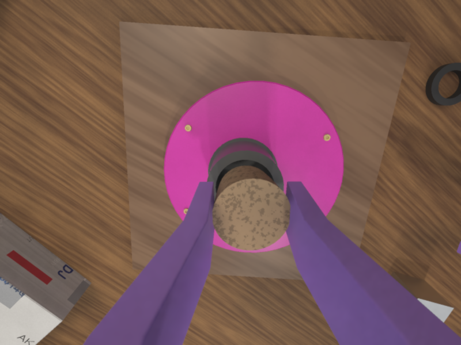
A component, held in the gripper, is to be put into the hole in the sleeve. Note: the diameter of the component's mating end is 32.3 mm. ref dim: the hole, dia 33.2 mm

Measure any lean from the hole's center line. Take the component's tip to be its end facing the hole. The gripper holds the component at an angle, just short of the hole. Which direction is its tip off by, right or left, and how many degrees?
Left, 3 degrees

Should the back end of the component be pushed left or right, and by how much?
Left, 3°

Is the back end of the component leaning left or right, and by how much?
Right, 3°
